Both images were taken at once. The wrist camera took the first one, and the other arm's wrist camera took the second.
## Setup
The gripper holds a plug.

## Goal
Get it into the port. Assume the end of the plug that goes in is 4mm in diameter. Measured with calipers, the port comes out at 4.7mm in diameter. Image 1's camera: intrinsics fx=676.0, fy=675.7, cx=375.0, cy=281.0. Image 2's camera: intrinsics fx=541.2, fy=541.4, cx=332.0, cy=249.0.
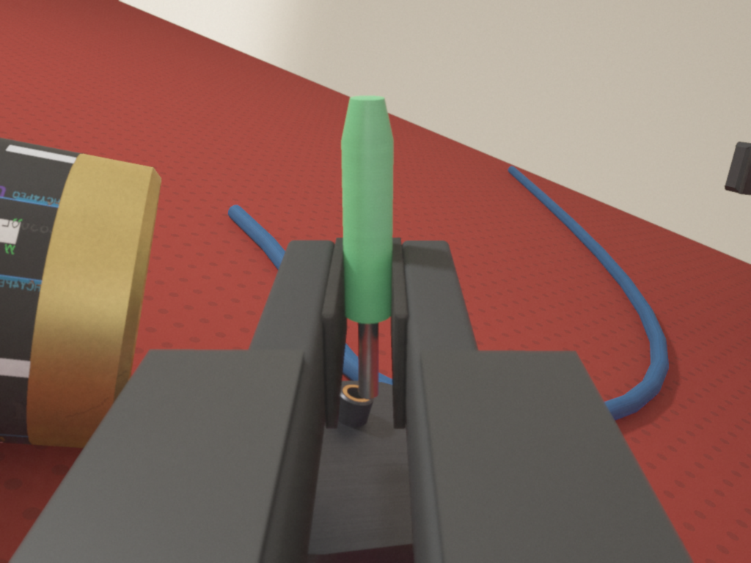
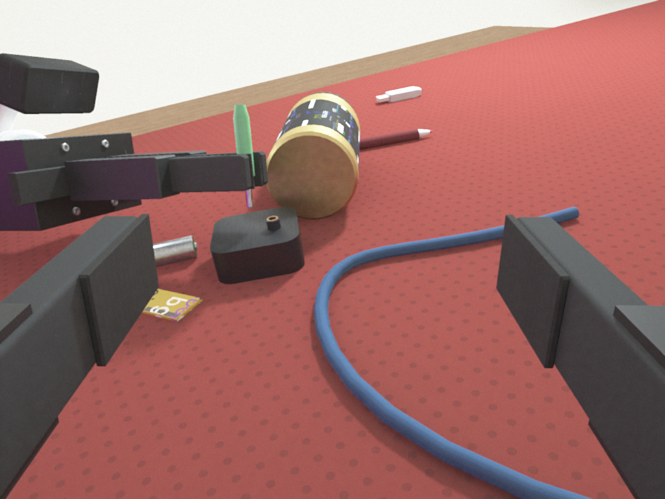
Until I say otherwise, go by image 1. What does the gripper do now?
Tilt the plug's back end 15° to the right and 3° further from the camera, pivoting on its tip. Shift the plug 2 mm to the left and 12 mm further from the camera. Then push it straight in.
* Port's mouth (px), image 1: [357, 393]
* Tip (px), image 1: [368, 395]
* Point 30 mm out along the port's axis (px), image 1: [394, 268]
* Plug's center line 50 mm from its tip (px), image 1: [367, 141]
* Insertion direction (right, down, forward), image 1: [-0.26, 0.89, 0.36]
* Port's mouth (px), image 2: [272, 218]
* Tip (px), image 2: [250, 207]
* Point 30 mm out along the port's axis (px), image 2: [261, 169]
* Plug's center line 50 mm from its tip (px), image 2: [241, 118]
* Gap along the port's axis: 7 mm
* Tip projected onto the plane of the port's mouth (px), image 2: [253, 219]
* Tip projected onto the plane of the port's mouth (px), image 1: [359, 425]
